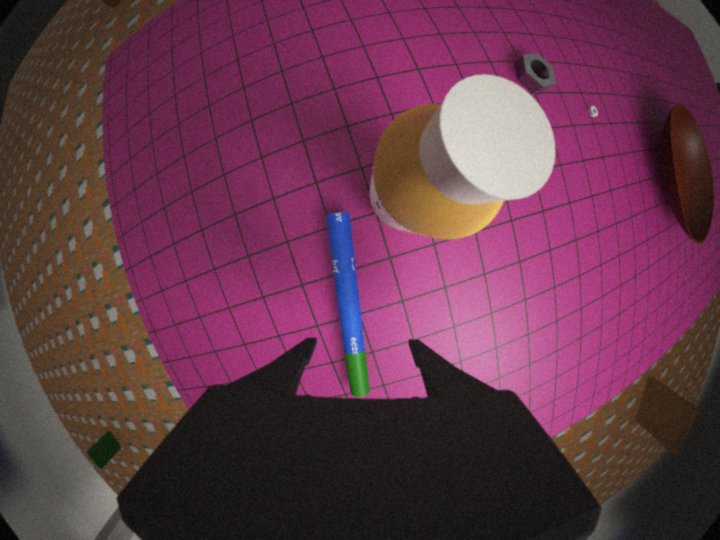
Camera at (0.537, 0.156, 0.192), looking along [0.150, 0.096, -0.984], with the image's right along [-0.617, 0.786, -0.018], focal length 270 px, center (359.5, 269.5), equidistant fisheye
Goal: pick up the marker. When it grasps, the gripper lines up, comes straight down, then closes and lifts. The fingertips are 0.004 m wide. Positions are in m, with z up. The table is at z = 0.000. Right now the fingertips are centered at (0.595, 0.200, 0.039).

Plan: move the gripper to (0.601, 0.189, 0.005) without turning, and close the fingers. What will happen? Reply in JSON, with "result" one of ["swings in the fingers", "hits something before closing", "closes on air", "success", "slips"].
{"result": "success"}

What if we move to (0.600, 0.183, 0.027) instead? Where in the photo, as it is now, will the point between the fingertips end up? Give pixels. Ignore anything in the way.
(336, 323)

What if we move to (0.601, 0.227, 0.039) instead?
(389, 370)
